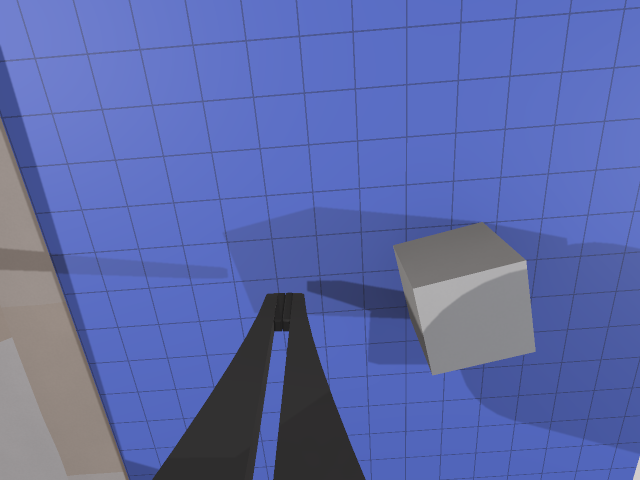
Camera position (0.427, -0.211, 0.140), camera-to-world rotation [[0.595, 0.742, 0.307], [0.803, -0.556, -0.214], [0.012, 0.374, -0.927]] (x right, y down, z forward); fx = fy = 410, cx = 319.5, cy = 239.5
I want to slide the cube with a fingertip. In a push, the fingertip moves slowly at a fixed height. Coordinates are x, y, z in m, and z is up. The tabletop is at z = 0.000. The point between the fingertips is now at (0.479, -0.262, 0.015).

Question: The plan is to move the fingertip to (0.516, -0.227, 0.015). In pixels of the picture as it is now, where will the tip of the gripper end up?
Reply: (426, 318)

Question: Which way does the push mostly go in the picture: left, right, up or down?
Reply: right

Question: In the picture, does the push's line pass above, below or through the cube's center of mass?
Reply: Below it

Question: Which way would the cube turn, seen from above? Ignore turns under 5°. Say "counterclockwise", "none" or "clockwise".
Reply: counterclockwise

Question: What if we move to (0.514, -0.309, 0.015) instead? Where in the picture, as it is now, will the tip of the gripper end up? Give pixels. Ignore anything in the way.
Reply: (248, 422)
